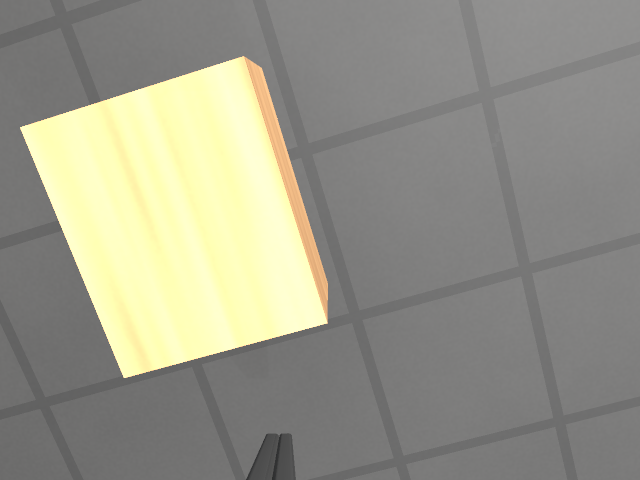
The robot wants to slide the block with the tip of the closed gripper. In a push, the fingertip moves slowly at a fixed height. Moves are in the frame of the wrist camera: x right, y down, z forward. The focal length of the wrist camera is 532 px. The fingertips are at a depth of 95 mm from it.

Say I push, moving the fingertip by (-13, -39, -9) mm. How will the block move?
It slides along with almost no turn.

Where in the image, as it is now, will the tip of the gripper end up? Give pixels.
(193, 231)

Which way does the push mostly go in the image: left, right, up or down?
up

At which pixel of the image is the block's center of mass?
(195, 216)

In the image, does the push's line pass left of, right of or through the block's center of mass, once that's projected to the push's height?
Through it

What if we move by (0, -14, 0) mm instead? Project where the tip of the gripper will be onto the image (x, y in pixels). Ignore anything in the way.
(280, 375)

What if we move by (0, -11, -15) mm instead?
(272, 420)

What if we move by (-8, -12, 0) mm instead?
(236, 386)
